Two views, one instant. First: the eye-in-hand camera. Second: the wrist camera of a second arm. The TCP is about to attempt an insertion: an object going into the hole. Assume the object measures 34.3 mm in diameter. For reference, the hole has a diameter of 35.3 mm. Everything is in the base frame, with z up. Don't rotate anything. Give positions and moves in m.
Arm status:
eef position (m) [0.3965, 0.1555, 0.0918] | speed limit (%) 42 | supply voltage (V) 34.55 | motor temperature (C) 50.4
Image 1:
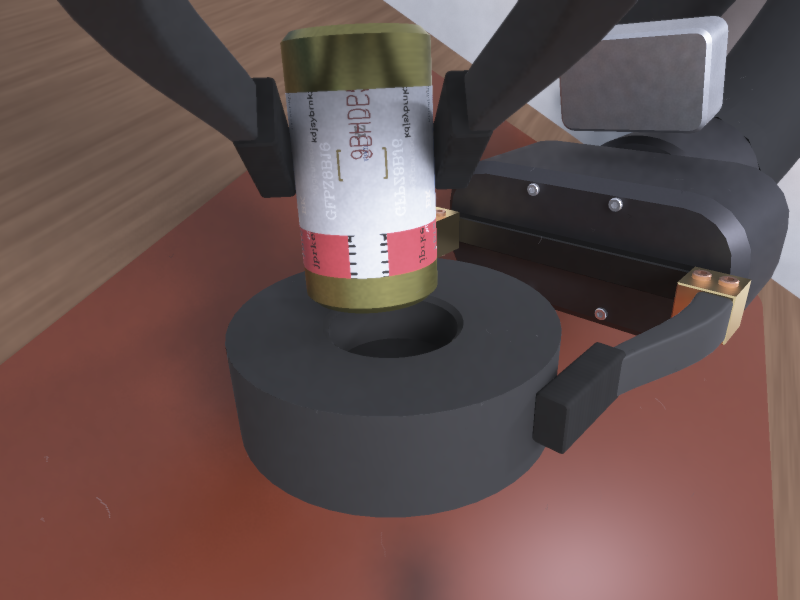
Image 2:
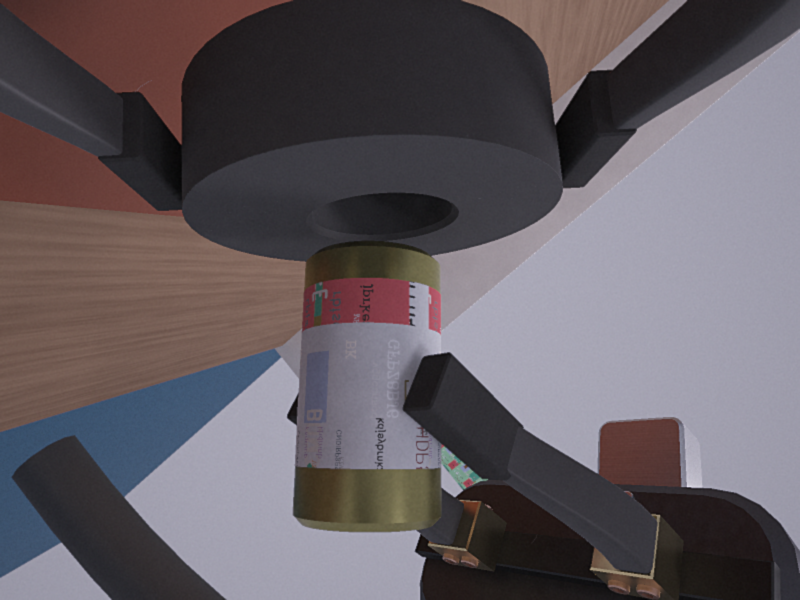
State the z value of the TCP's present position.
0.0918 m
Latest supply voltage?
34.55 V
